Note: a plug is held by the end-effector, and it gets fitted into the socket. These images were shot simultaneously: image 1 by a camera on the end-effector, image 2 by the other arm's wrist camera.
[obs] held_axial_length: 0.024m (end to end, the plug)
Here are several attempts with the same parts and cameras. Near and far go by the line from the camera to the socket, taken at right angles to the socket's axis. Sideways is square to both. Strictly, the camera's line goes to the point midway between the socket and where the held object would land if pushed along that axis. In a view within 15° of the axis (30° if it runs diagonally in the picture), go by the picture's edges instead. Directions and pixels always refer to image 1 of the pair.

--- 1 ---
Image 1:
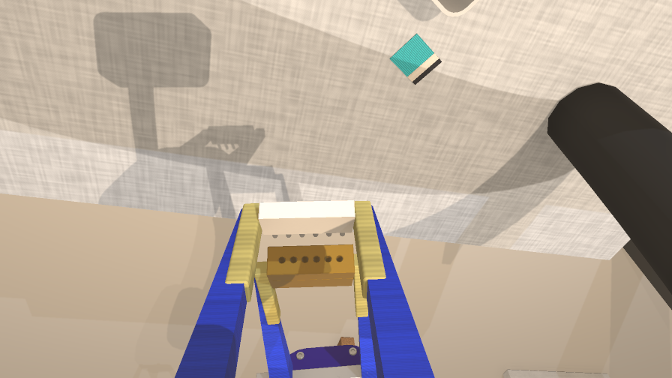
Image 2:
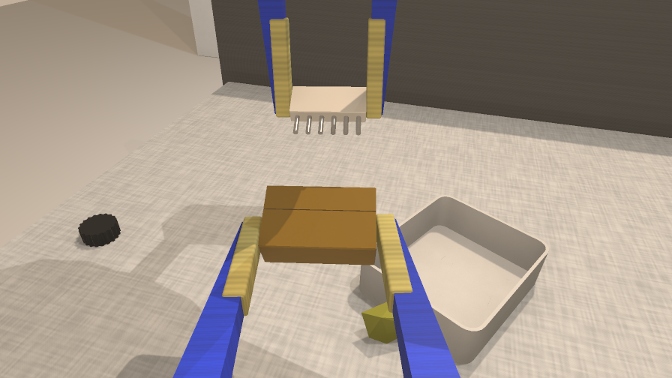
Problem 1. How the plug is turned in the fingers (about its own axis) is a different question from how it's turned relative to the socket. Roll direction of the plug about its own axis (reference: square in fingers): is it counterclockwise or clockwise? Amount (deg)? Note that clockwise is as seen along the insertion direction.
0 deg

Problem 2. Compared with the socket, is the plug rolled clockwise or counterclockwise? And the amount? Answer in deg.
0 deg

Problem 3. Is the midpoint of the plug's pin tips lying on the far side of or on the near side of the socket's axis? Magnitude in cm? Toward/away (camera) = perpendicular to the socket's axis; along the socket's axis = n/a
0.00 cm

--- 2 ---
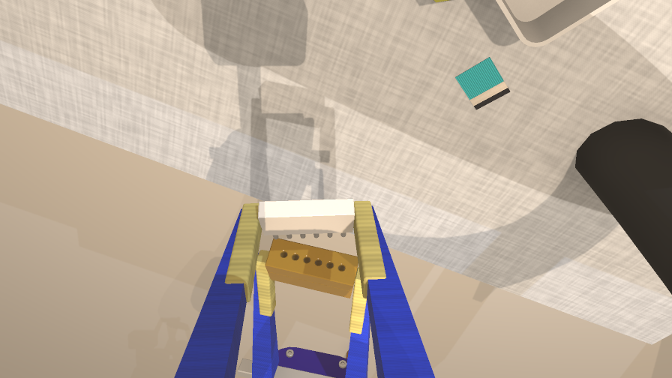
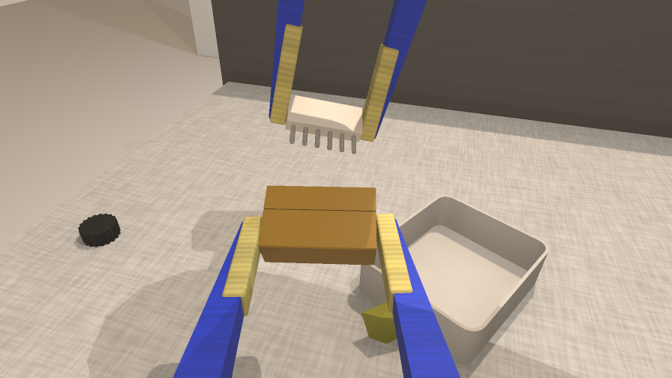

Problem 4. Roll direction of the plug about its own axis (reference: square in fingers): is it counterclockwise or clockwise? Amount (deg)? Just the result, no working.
0 deg

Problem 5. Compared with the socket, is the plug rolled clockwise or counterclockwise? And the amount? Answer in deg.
counterclockwise, 15 deg

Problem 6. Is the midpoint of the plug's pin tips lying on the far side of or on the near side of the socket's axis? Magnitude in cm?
far side, 0.22 cm

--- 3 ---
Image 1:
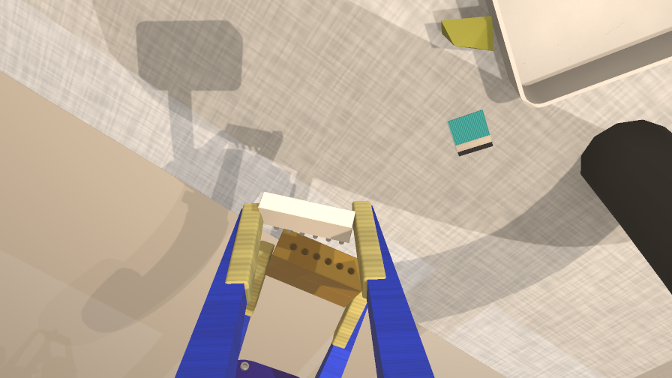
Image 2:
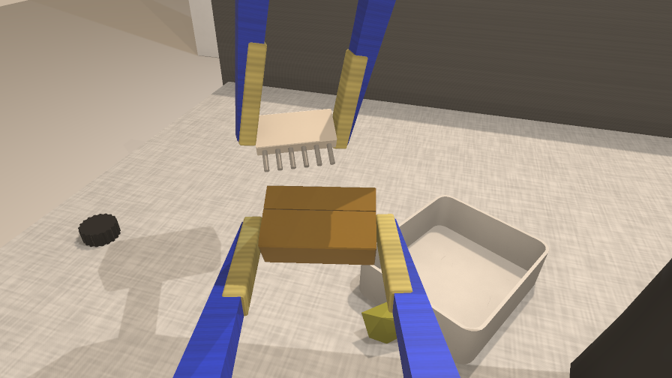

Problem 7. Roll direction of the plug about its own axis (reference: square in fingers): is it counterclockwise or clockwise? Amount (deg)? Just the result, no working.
clockwise, 15 deg

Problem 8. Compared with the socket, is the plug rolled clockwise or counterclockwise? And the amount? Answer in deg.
counterclockwise, 6 deg

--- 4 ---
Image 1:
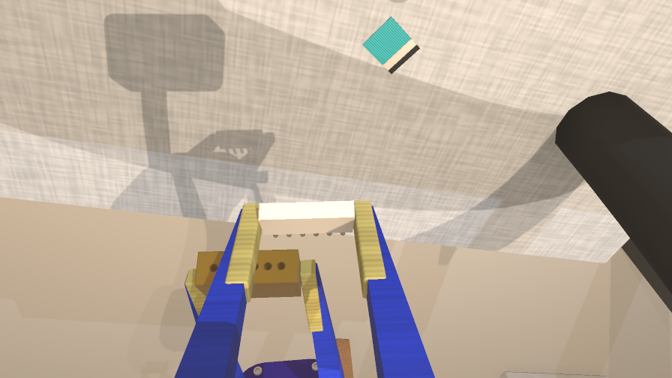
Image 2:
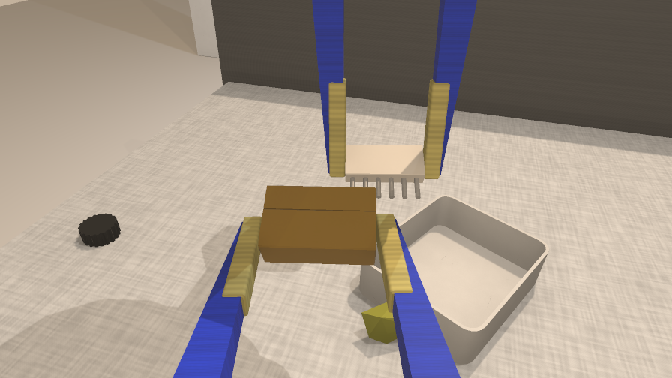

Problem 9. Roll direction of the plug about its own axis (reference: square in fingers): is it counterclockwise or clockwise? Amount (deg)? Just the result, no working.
0 deg

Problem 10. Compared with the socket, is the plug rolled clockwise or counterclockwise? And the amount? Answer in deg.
0 deg

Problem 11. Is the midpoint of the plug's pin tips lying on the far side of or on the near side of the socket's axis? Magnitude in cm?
far side, 0.31 cm

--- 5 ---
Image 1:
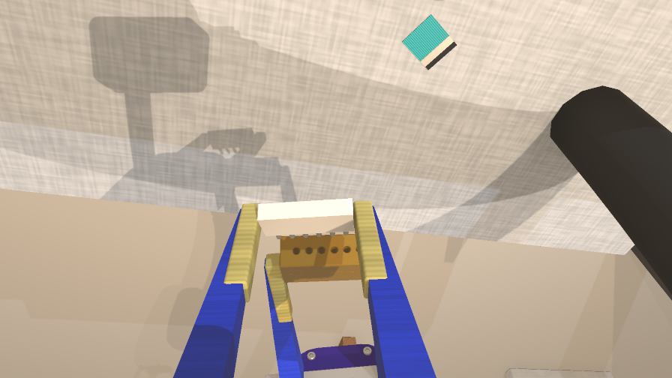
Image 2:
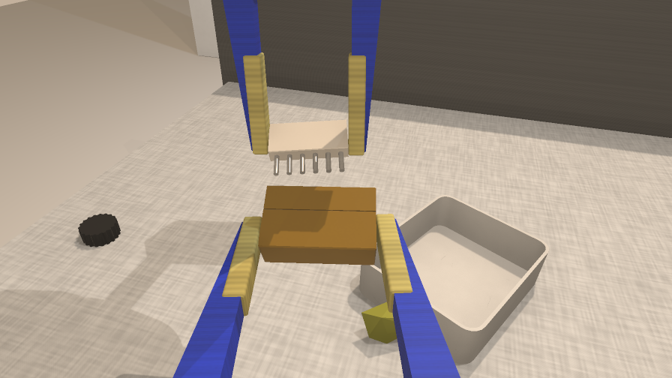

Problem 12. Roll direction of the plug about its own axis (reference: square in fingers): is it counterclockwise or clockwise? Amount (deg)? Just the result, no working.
0 deg

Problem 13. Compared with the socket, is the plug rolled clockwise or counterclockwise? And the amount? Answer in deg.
0 deg

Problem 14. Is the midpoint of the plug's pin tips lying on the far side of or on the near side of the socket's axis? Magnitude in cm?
far side, 0.19 cm

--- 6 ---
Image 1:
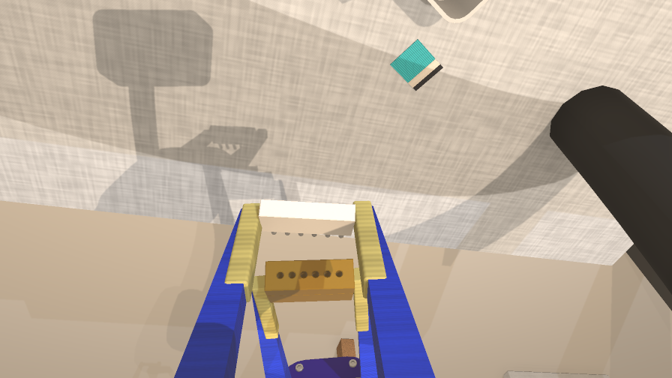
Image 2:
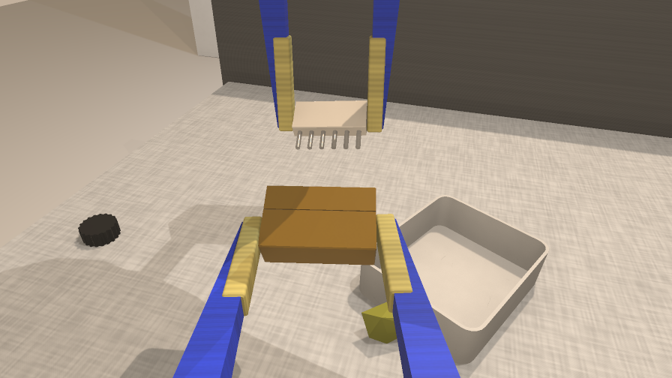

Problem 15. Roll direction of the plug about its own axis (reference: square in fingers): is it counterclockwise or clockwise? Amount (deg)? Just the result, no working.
clockwise, 4 deg

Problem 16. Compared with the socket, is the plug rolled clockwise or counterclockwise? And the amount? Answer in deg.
clockwise, 4 deg

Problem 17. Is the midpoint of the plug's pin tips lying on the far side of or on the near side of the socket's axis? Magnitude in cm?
far side, 0.75 cm
